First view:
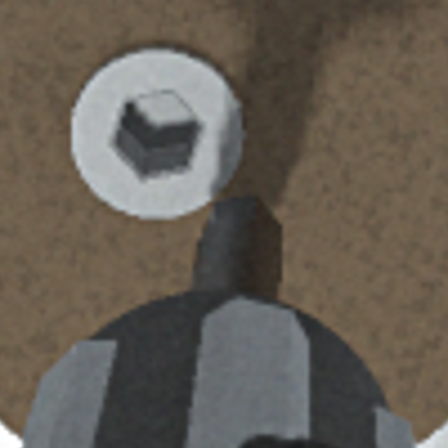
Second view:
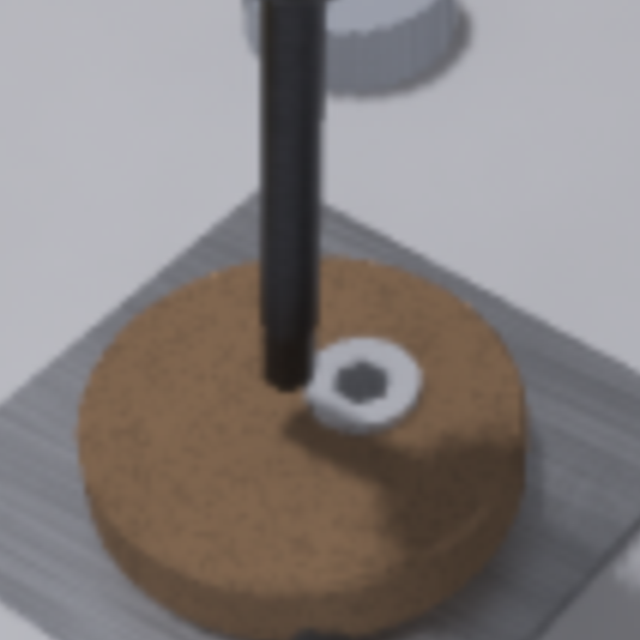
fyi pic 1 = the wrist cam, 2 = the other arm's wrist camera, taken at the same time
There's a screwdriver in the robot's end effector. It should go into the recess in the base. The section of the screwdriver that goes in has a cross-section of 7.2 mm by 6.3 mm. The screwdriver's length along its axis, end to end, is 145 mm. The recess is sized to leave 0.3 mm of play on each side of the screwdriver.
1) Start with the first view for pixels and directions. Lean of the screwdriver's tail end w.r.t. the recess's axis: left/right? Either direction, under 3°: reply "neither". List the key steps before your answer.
Tip at (241, 231)
50 mm back along its center line: (224, 389)
If it were straight, that would be at (241, 433)
The difference has a component of 19.2 px left
At about 14.17 px/mm, that's 19.2 / 14.17 = 1.4 mm
Its tail end leans asin(1.4 / 50) = 2° that way, so its tip points right
Answer: neither

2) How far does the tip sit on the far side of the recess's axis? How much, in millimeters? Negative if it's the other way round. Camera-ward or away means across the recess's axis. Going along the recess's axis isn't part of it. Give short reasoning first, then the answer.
The first view: tip at (241, 231), recess at (157, 135)
The second view: tip at (289, 375), recess at (361, 380)
Let g be the gap along the axis, d the offset away from the first view's camera, and s the offset to the right in the first view
s ≈ 7.7 mm
In the first view it looks 7.5 mm out along the axis: 0.26 g + 0.96 d - 0.05 s = 7.5
In the second view it looks 1.2 mm out along the axis: 0.67 g + 0.31 d - 0.67 s = 1.2
Solving: g = 6.5 mm, d = 6.5 mm
Answer: 6.5

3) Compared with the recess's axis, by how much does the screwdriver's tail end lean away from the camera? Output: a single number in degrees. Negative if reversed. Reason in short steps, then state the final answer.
Tip at (241, 231)
50 mm back along its center line: (224, 389)
If it were straight, that would be at (241, 433)
The difference has a component of 42.8 px towards the camera
At about 13.4 px/mm, that's 42.8 / 13.4 = 3.2 mm
Its tail end leans asin(3.2 / 50) = 4° that way, so its tip points away from the camera
Answer: -4

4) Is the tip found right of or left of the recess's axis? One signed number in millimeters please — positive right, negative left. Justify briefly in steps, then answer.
Tip at (241, 231), recess at (157, 135)
Gap along the axis ≈ 6.3 mm
Pushed straight in, it lands at (241, 210)
Its miss has a component of 87.4 px right
Scale that way ≈ 11.42 px/mm
Offset = 87.4 / 11.42 = 7.7 mm
Answer: 7.7
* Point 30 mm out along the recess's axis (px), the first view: (147, 233)
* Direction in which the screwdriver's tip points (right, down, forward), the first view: [0.02, -0.18, 0.98]
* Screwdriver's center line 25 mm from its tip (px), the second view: (290, 232)
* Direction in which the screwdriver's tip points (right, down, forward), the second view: [-0.01, 0.67, 0.74]
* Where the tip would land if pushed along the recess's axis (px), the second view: (292, 408)
